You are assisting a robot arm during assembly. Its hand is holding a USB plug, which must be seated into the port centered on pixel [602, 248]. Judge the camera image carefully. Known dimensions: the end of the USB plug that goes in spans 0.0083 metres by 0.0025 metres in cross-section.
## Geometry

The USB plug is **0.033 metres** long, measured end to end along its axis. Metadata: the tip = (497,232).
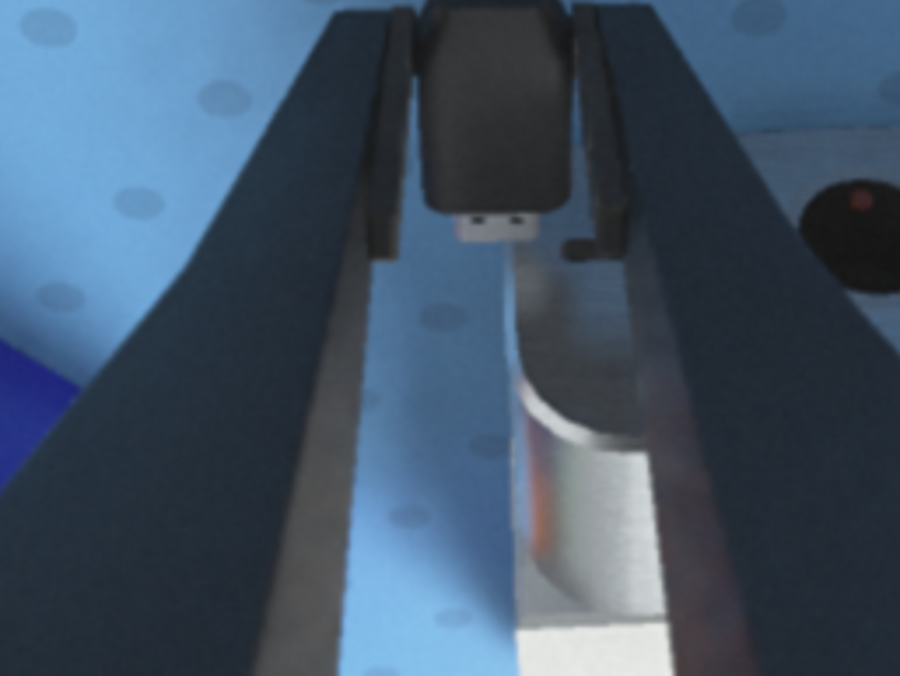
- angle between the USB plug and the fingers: 68°
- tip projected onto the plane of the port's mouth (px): (498,246)

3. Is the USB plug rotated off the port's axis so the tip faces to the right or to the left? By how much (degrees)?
2° left

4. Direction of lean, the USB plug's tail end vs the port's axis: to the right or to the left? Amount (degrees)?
2° right

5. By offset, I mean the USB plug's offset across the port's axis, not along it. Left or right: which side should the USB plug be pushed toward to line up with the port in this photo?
right

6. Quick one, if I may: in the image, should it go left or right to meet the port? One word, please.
right

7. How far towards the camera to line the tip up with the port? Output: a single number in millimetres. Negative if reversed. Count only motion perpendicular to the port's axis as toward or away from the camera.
1

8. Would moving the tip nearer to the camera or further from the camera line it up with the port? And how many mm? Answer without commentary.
1 mm nearer
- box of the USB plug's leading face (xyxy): [455, 221, 539, 243]
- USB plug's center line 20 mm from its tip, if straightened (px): (486,93)

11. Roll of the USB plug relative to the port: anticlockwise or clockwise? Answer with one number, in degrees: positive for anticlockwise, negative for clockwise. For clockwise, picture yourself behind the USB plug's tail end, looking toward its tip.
0

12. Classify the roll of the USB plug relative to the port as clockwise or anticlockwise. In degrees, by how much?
0°
